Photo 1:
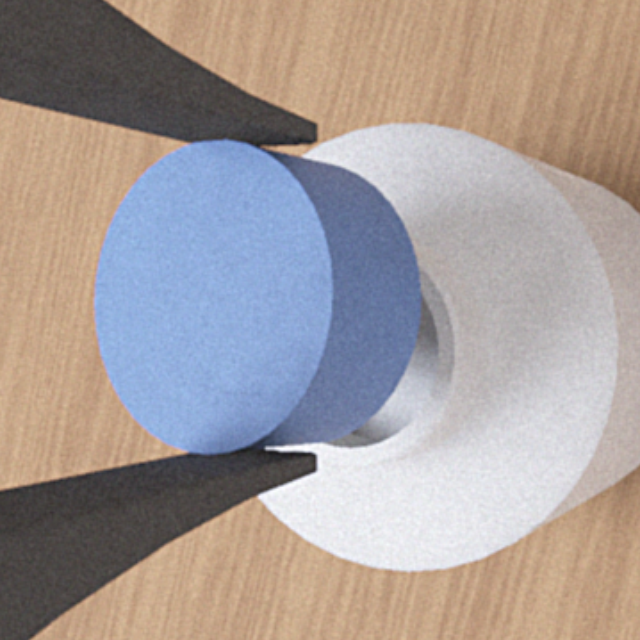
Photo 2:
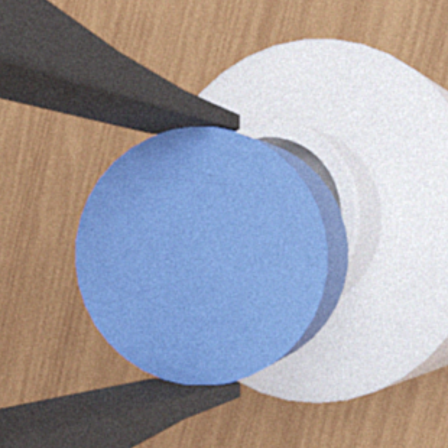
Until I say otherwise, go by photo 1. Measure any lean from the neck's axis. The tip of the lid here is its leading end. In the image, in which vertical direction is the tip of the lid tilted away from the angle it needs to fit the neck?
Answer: Down
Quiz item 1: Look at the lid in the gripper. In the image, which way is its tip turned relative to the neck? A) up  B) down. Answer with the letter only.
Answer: B
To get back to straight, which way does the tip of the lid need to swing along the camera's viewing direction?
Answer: Away from the camera
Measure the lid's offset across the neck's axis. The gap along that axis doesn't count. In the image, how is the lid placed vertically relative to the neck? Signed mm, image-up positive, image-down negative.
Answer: +6.6 mm
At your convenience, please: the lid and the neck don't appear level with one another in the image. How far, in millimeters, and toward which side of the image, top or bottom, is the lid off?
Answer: Toward the top, 6.6 mm
